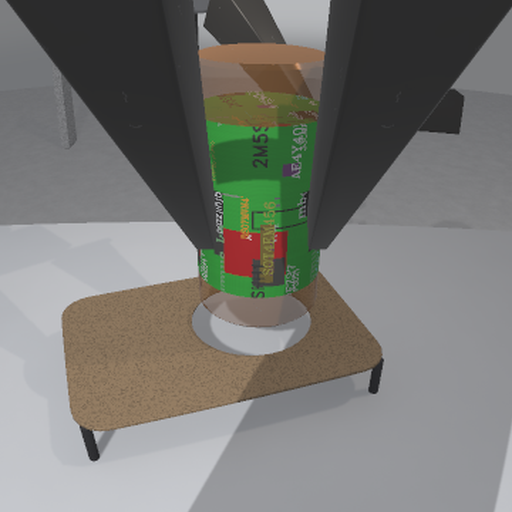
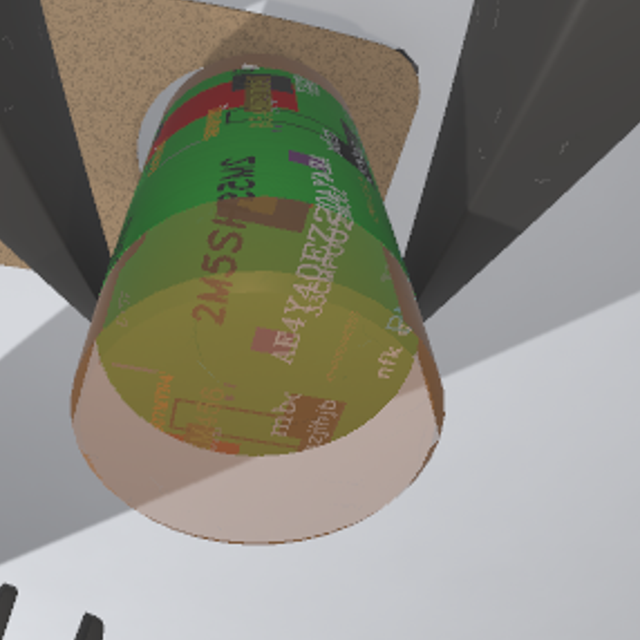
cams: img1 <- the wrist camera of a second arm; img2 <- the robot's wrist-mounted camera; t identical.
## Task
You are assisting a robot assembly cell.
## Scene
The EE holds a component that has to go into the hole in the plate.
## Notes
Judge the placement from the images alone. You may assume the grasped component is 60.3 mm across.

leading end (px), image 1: [257, 294]
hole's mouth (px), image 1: [251, 316]
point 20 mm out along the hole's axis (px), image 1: [251, 283]
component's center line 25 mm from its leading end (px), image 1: [258, 252]
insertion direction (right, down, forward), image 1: [-0.01, 0.82, 0.58]
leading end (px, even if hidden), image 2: [257, 146]
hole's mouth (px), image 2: [232, 156]
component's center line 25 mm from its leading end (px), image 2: [257, 179]
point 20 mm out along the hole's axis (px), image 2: [230, 180]
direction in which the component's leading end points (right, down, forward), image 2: [0.00, -0.68, 0.74]
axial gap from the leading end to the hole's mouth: 7.2 mm
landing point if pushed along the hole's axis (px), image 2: [257, 138]
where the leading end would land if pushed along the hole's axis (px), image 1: [257, 306]

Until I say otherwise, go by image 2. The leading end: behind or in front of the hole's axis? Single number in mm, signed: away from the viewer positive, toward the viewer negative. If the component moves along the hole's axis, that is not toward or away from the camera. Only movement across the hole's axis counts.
-6.4

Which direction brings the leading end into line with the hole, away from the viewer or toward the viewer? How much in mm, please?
6.4 mm away

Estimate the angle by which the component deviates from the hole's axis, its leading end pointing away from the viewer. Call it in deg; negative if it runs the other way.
-1
